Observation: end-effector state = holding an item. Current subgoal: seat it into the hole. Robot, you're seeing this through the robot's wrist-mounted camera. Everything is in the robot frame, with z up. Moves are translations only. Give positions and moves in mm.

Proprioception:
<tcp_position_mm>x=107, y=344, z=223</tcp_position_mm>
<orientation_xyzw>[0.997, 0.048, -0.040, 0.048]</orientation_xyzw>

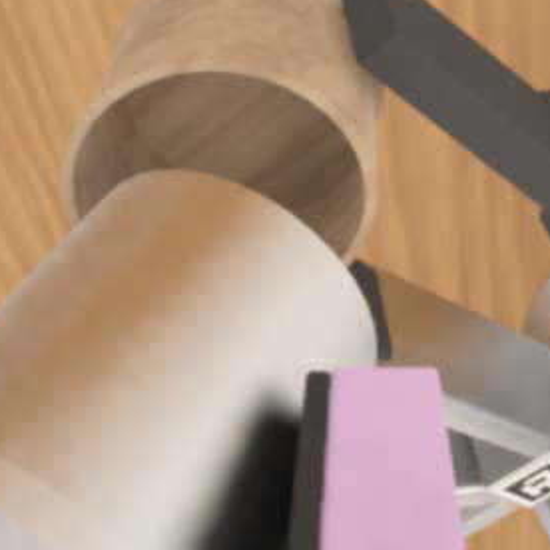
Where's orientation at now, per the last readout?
[0.997, 0.048, -0.040, 0.048]

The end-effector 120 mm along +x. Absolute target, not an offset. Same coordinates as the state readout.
x=227, y=344, z=223
